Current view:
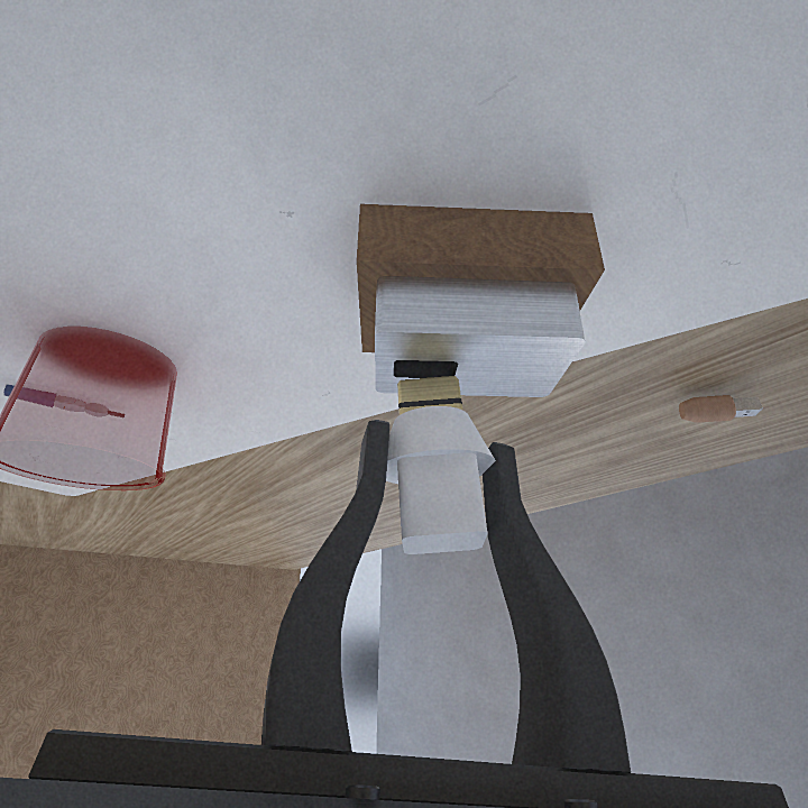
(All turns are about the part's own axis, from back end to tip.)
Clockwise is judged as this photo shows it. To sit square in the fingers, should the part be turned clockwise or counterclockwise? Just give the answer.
clockwise
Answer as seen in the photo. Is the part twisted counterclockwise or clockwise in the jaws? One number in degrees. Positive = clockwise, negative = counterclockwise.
-16
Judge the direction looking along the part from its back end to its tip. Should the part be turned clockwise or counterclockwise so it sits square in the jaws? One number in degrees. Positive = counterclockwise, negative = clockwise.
-16
